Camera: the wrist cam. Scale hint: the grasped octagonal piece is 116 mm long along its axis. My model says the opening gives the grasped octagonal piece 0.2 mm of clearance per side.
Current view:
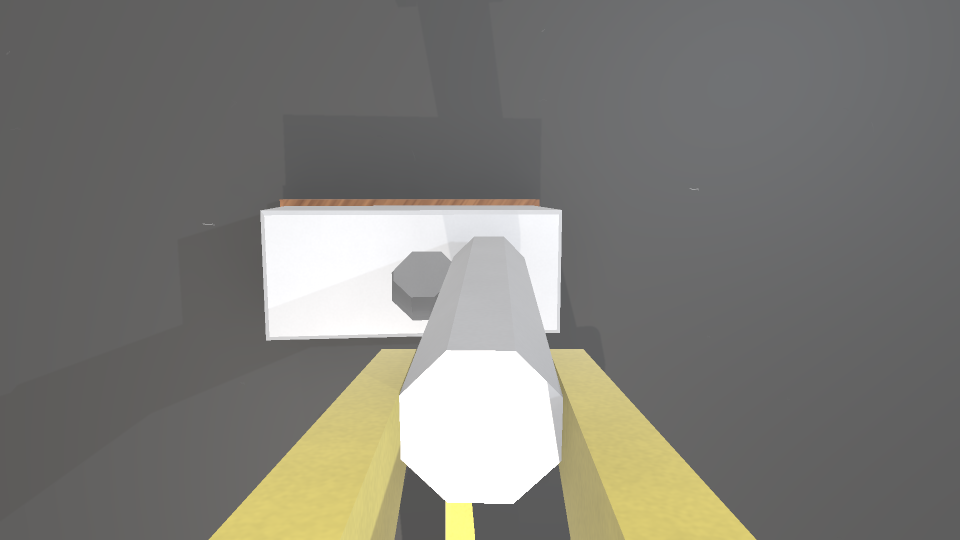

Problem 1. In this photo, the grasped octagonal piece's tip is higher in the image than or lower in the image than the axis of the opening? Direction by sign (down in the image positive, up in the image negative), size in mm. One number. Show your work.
Tip at [488, 271], opening at [426, 286]
Gap along the axis ≈ 9.4 mm
Pushed straight in, it lands at [484, 267]
Its miss has a component of 17.2 px up in the image
Scale that way ≈ 3.05 px/mm
Offset = 17.2 / 3.05 = 5.6 mm
=> -5.6
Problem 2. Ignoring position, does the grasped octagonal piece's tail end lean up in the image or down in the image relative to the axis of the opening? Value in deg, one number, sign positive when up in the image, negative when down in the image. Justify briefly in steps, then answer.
Tip at [488, 271]
50 mm back along its center line: [486, 310]
If it were straight, that would be at [517, 299]
The difference has a component of 10.7 px down in the image
At about 4.17 px/mm, that's 10.7 / 4.17 = 2.6 mm
Its tail end leans asin(2.6 / 50) = 3° that way, so its tip points up in the image
=> -3
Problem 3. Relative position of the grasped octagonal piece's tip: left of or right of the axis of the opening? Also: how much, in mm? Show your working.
Tip at [488, 271], opening at [426, 286]
Gap along the axis ≈ 9.4 mm
Pushed straight in, it lands at [484, 267]
Its miss has a component of 58.0 px right
Scale that way ≈ 3.07 px/mm
Offset = 58.0 / 3.07 = 18.9 mm
=> 18.9 mm right
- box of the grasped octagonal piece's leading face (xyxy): [453, 236, 524, 306]
